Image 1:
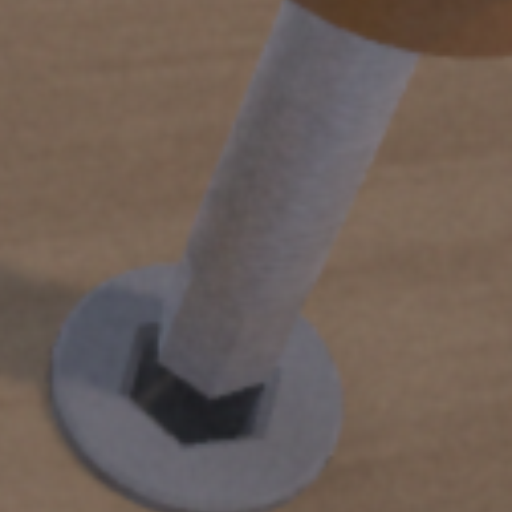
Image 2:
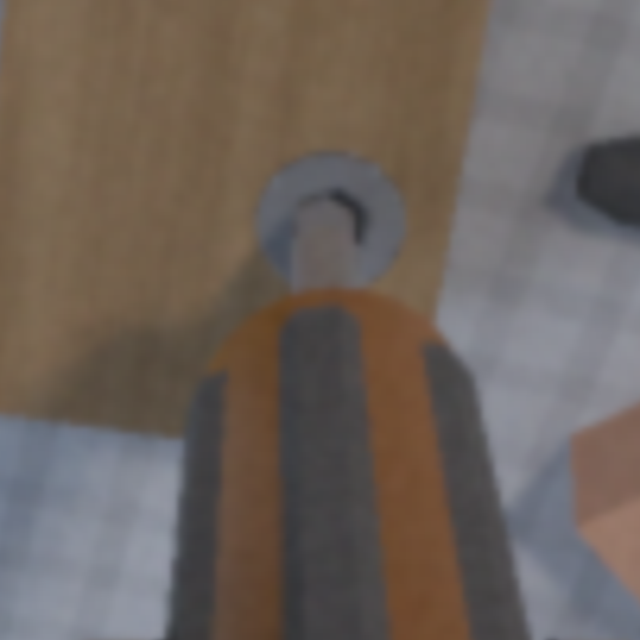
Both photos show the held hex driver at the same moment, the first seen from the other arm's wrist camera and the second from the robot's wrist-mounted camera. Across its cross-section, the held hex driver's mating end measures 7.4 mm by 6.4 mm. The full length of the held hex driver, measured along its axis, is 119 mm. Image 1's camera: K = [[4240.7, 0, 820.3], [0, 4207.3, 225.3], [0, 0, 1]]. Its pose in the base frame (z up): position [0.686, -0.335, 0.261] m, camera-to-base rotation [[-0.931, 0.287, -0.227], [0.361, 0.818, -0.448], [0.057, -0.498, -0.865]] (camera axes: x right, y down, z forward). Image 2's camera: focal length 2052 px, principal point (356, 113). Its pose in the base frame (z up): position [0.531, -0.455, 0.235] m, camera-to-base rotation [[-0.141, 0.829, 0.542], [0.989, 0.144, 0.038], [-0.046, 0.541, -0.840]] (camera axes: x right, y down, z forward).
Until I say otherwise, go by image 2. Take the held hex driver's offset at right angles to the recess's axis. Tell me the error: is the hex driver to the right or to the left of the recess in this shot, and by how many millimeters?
To the left, 0.8 millimeters
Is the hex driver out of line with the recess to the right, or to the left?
left
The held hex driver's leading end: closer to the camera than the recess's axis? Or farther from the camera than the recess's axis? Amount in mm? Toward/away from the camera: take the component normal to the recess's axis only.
0.6 mm closer
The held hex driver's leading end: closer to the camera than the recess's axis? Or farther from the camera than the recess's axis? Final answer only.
closer
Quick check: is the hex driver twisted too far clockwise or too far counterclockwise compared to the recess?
counterclockwise
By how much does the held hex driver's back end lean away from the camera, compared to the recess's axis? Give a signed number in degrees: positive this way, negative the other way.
2
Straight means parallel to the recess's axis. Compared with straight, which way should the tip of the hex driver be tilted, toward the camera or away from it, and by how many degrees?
Away from the camera, 2°
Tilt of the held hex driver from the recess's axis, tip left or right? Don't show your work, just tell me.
left
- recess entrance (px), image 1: (201, 381)
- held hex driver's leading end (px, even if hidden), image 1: (214, 346)
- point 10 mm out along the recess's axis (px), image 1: (243, 284)
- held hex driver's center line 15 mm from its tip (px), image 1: (274, 207)
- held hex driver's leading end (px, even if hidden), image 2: (323, 225)
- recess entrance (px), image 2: (331, 225)
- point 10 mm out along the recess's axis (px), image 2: (330, 253)
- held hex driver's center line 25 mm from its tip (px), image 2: (329, 312)
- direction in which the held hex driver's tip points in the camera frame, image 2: [-0.04, -0.30, 0.95]
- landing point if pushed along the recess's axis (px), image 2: (324, 219)
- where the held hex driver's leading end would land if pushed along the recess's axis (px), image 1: (205, 367)
